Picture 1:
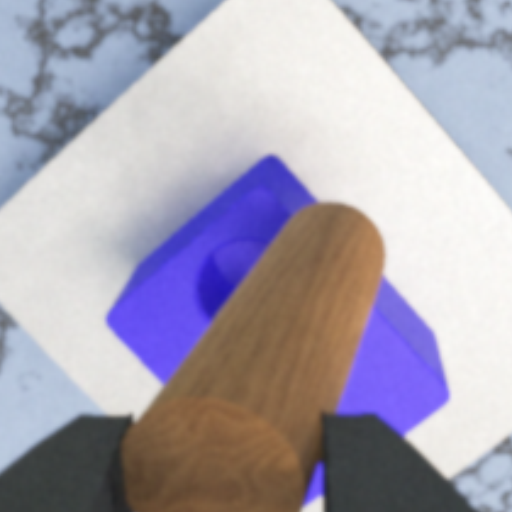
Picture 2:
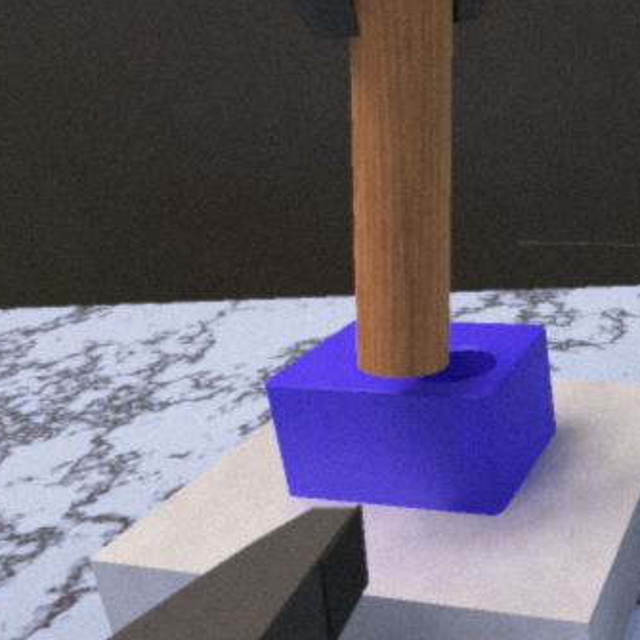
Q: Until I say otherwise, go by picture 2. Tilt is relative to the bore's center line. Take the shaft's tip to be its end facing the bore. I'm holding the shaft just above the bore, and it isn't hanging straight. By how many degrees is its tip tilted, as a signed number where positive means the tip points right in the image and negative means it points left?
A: -8.0°
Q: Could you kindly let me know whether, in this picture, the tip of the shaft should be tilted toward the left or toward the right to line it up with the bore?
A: The tip should be tilted toward the right.
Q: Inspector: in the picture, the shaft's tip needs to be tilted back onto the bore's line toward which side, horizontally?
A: Right
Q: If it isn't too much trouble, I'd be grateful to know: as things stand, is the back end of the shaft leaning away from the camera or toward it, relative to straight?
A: Away
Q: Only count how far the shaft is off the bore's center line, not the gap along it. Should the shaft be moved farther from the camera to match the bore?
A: Yes
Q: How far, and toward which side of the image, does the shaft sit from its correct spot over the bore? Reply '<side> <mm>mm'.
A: left 15.3mm
